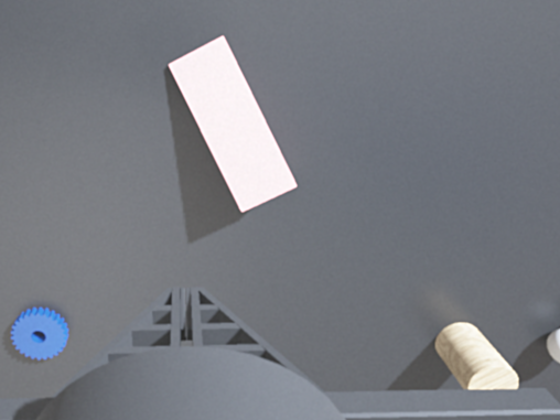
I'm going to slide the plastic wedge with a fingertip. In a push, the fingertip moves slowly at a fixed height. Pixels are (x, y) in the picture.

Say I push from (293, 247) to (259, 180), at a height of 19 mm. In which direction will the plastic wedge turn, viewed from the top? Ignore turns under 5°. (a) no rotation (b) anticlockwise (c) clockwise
a
